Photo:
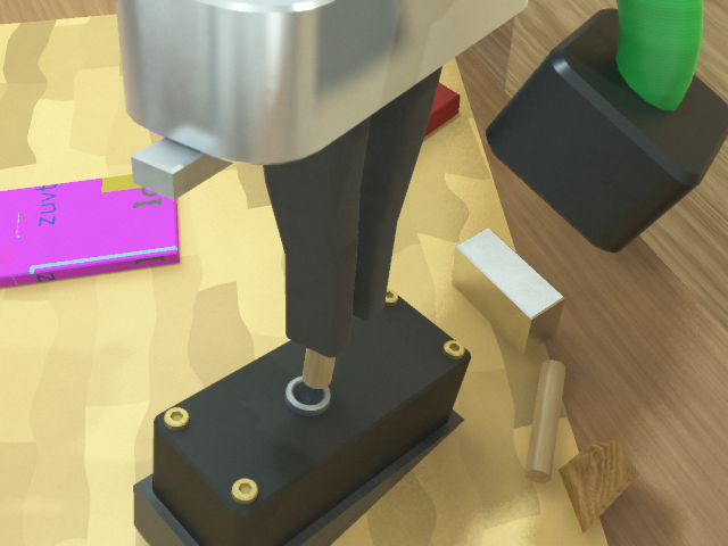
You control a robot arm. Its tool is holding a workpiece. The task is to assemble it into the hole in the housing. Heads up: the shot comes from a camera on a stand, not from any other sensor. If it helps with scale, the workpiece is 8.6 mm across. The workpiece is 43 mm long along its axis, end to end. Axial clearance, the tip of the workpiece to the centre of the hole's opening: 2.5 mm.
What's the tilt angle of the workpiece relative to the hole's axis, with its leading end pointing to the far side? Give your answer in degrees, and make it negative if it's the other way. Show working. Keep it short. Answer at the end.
If it were straight, the workpiece would be seen about 42° from end-on
It's seen about 40° from end-on
Its tail end leans 42 - 40 = 2° to the near side, so its leading end points to the far side
Answer: 2
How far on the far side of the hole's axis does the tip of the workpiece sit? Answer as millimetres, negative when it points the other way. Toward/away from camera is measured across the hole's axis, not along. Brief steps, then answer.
Leading end at [316, 377], hole at [308, 392]
Gap along the axis ≈ 2.5 mm
Pushed straight in, it lands at [315, 383]
Its miss has a component of 10.2 px to the far side
Scale that way ≈ 2.58 px/mm
Offset = 10.2 / 2.58 = 4.0 mm
Answer: 4.0
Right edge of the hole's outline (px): [324, 394]
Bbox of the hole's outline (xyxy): [293, 380, 324, 404]
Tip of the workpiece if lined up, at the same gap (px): [309, 386]
